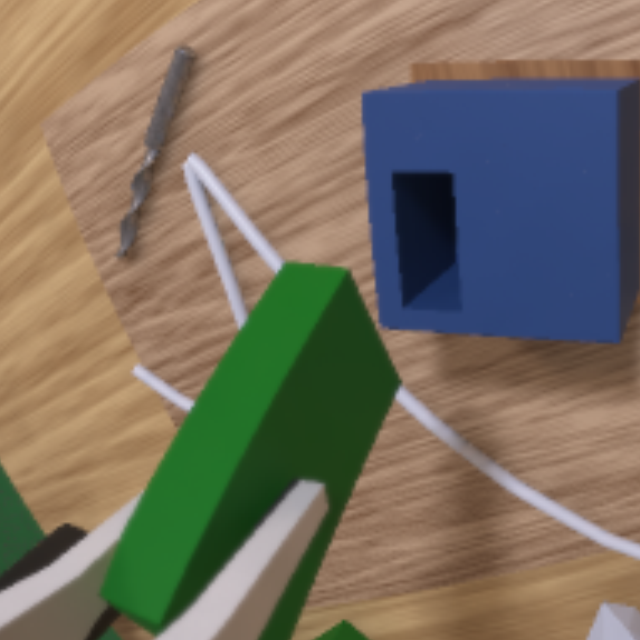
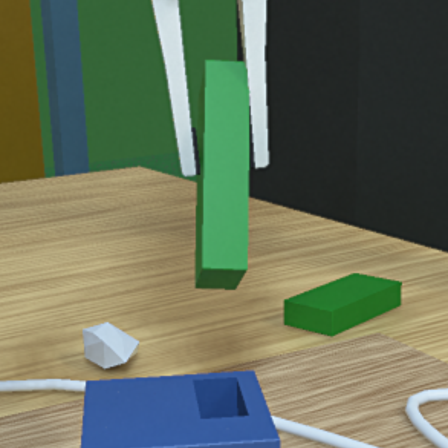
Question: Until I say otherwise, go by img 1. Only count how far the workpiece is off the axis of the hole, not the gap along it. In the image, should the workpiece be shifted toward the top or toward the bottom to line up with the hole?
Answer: Toward the top

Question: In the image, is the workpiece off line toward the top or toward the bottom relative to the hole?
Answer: Toward the bottom

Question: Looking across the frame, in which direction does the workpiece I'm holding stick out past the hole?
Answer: To the left.

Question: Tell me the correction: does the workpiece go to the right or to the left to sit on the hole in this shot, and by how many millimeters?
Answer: To the right, 2 millimeters

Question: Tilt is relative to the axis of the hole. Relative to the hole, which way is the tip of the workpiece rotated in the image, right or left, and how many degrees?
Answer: Right, 5.1 degrees

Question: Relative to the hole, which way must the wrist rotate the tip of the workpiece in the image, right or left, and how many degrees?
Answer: Left, 5.1 degrees

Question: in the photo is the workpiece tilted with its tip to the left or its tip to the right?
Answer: right

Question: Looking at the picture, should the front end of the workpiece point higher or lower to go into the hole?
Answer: lower

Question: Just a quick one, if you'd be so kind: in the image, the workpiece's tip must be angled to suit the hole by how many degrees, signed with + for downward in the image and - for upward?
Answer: +27.3°

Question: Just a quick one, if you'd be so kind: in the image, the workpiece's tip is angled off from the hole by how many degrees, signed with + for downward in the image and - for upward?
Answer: -27.3°
